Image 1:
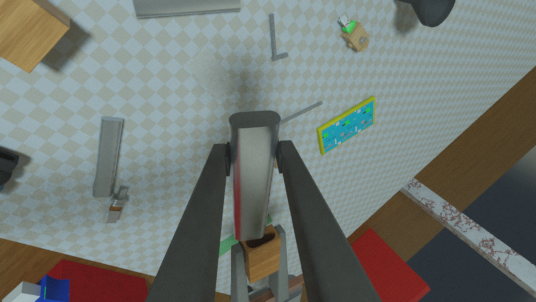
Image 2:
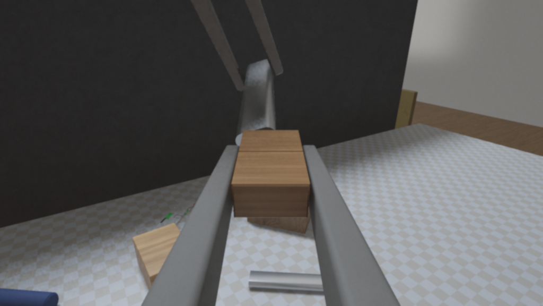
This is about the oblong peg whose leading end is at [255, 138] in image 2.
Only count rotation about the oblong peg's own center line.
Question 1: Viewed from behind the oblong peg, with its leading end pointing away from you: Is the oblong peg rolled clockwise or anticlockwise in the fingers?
anticlockwise

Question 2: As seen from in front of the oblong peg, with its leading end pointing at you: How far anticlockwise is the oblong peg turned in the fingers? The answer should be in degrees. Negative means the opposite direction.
-6

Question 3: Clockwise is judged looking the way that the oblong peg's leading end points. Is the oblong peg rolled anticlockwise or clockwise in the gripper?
anticlockwise
